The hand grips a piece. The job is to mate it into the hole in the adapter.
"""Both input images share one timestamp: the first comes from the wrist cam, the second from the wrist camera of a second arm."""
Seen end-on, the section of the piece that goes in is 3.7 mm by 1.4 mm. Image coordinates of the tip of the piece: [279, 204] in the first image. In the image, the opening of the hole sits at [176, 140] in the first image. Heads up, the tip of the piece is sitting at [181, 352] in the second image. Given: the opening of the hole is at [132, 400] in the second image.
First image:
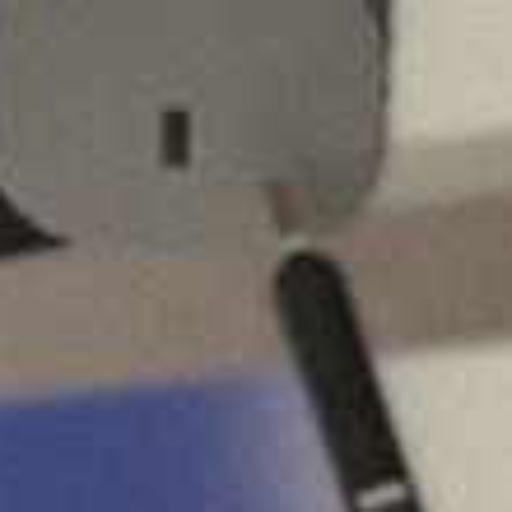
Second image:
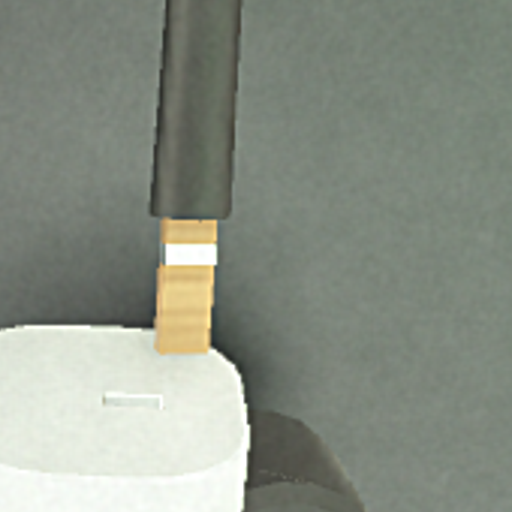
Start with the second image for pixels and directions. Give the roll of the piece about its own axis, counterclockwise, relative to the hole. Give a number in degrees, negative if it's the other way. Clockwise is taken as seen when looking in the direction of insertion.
14

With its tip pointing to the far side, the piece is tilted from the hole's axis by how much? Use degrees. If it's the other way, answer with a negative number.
-13

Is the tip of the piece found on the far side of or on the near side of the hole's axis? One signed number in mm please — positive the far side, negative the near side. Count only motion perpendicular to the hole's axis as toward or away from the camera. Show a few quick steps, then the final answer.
The second image: tip at [181, 352], hole at [132, 400]
The first image: tip at [279, 204], hole at [176, 140]
Let g be the gap along the axis, d the offset away from the second image's camera, and s the offset to the right in the second image
s ≈ 3.1 mm
In the second image it looks 3.7 mm out along the axis: 0.89 g + 0.46 d - 0.01 s = 3.7
In the first image it looks 6.5 mm across the axis (right is positive): 1.0 d + 0.09 s = 6.5
Solving: g = 1.0 mm, d = 6.2 mm
Final answer: 6.2

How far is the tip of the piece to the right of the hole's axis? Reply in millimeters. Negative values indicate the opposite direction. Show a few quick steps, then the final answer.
Tip at [181, 352], hole at [132, 400]
Gap along the axis ≈ 1.0 mm
Pushed straight in, it lands at [180, 364]
Its miss has a component of 44.2 px right
Scale that way ≈ 14.2 px/mm
Offset = 44.2 / 14.2 = 3.1 mm
Final answer: 3.1
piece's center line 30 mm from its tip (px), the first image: [382, 503]
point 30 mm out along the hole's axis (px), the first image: [128, 436]
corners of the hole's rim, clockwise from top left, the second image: [104, 393], [160, 396], [161, 407], [104, 404]
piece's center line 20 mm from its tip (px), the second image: [199, 71]
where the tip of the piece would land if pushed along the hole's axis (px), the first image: [280, 195]
